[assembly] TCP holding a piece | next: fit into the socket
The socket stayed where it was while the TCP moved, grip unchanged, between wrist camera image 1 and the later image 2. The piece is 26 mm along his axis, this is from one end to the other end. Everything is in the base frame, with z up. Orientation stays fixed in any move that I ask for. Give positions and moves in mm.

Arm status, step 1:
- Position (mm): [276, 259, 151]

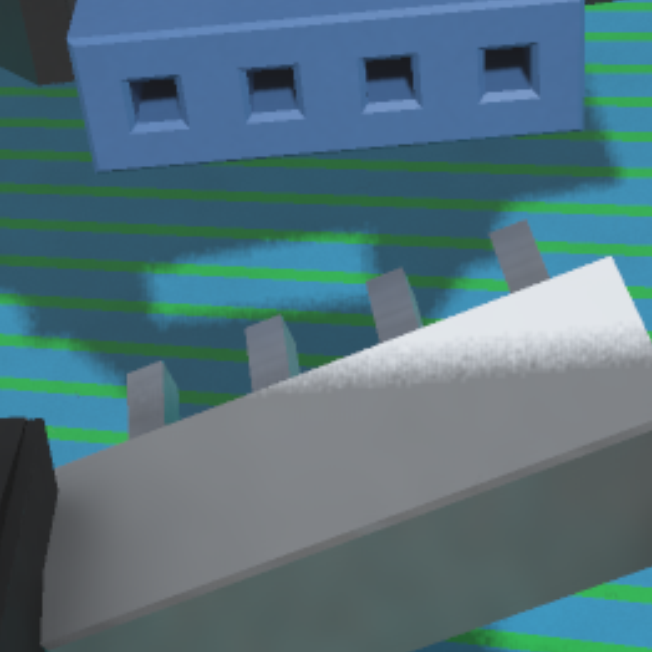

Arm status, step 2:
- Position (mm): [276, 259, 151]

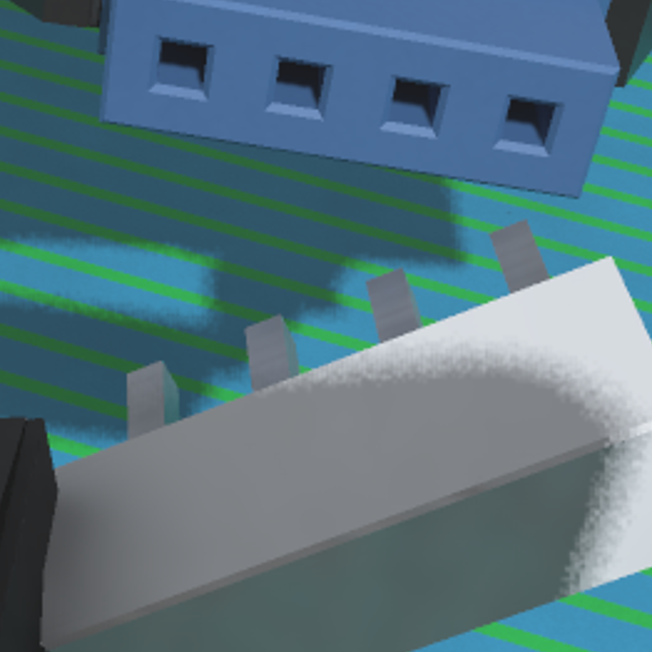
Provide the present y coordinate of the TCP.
259 mm
